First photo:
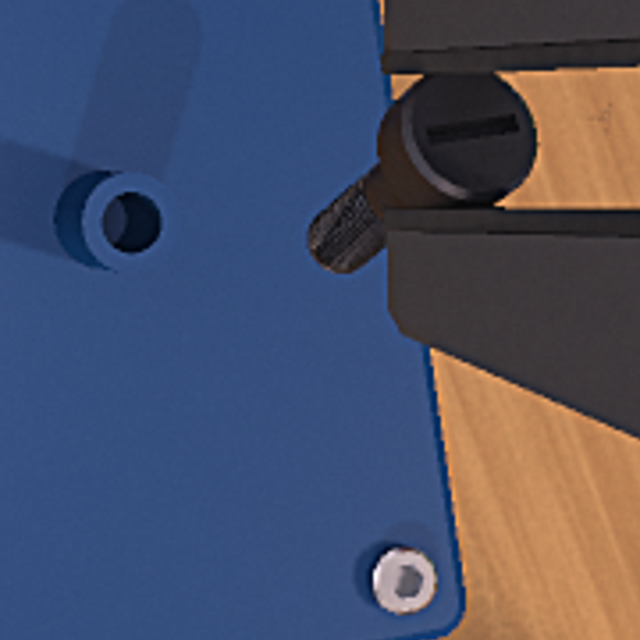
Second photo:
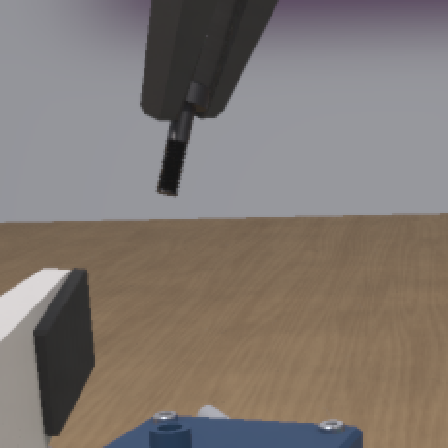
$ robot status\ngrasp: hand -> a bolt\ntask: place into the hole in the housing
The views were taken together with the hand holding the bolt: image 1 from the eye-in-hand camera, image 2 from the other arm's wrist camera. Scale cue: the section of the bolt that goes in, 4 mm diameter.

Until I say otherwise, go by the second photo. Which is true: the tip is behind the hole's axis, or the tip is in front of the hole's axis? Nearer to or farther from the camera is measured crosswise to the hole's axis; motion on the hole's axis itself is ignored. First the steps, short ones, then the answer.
The second photo: tip at (166, 193), hole at (170, 427)
The first photo: tip at (337, 242), hole at (131, 222)
Let g be the gap along the axis, d the offset away from the second photo's camera, and s the offset to the right in the second photo
s ≈ 1.5 mm
In the second photo it looks 39.7 mm out along the axis: 0.96 g + 0.28 d = 39.7
In the first photo it looks 0.0 mm across the axis (down is positive): -0.76 d - 0.65 s = 0.0
Solving: g = 41.7 mm, d = -1.3 mm
Final answer: in front
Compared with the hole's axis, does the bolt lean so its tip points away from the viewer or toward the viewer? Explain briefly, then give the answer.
If it were straight, the bolt would be seen about 85° from end-on
It's seen about 99° from end-on
Its rear end leans 99 - 85 = 14° away from the viewer, so its tip points toward the viewer
Final answer: toward
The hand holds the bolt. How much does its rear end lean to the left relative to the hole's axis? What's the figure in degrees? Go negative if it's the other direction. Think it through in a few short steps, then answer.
Tip at (166, 193)
10 mm back along its center line: (178, 137)
If it were straight, that would be at (163, 135)
The difference has a component of 14.4 px to the right
At about 5.92 px/mm, that's 14.4 / 5.92 = 2.4 mm
Its rear end leans asin(2.4 / 10) = 14° that way, so its tip points to the left
Final answer: -14
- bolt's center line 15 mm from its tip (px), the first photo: (438, 158)
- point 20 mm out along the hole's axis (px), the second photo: (164, 316)
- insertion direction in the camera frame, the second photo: [0.02, 0.99, 0.14]
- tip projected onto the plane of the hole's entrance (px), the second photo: (178, 428)
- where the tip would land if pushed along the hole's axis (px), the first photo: (158, 225)
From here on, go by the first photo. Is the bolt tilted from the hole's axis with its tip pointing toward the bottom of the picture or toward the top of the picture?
down
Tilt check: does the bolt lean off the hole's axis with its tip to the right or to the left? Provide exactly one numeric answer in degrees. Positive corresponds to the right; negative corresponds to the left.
-4
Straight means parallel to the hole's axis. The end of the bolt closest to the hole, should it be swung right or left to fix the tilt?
It should be swung right.
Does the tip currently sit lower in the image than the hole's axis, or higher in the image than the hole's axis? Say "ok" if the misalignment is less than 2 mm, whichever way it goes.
ok
